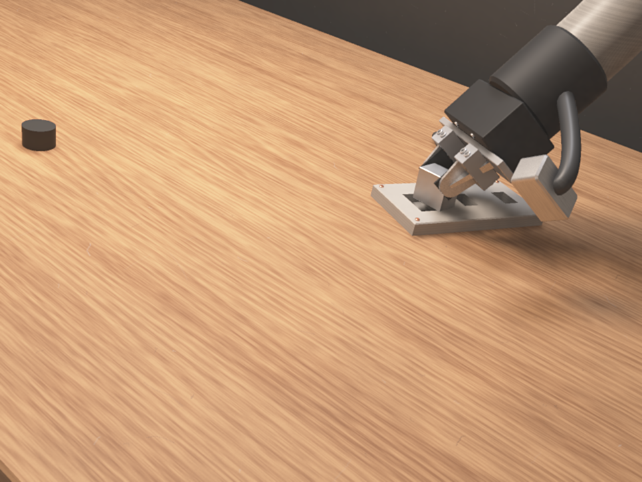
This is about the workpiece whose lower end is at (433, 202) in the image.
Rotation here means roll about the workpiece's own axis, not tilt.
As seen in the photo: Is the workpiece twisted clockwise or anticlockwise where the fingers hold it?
Anticlockwise
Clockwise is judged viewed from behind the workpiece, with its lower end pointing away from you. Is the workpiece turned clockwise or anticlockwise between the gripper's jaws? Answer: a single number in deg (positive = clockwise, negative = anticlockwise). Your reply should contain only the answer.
-32
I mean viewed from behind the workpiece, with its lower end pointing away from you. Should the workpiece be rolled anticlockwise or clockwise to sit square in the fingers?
Clockwise
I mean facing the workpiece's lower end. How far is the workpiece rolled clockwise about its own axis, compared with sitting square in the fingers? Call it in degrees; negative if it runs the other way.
32
